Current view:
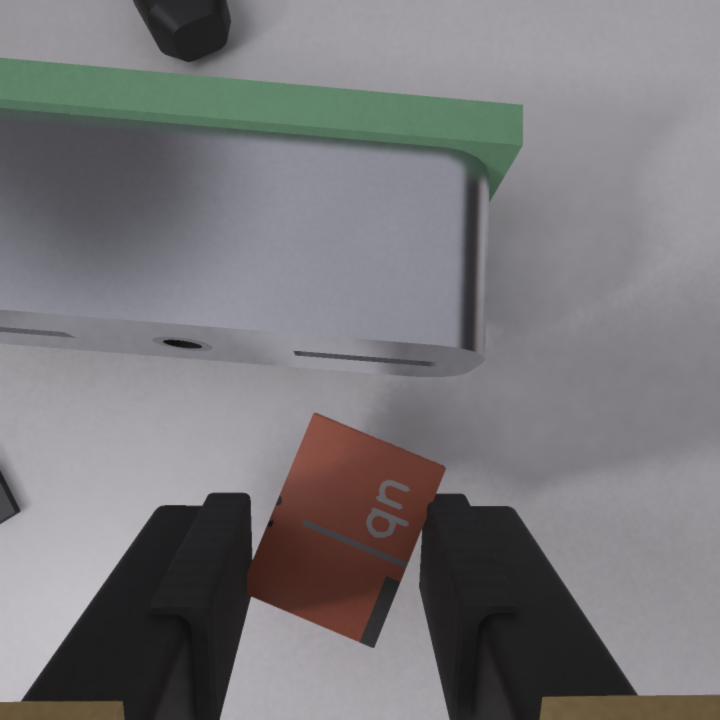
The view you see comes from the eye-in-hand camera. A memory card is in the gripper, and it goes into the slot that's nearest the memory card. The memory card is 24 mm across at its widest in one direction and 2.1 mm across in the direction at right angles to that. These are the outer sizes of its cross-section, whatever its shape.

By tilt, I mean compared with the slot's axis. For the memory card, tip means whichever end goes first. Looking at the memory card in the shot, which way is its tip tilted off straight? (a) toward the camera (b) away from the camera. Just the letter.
a

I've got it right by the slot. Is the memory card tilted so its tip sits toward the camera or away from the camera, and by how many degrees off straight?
Tip toward the camera, 8°

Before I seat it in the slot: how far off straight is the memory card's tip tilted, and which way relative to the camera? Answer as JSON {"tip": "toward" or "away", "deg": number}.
{"tip": "toward", "deg": 8}

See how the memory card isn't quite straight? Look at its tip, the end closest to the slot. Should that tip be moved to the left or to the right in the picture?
Left

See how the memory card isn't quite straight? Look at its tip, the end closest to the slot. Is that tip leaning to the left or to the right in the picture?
Right

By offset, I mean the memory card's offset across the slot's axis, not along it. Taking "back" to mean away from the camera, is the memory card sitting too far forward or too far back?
too far forward

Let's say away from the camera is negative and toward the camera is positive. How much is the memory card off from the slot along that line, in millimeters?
+2.0 mm

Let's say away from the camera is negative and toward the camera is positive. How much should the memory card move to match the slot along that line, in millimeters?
-2.0 mm

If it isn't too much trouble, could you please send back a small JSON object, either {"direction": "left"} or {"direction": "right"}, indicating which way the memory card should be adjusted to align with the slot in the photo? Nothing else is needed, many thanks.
{"direction": "left"}

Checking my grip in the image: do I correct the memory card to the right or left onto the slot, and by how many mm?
Left, 3.2 mm

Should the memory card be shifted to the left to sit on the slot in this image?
Yes
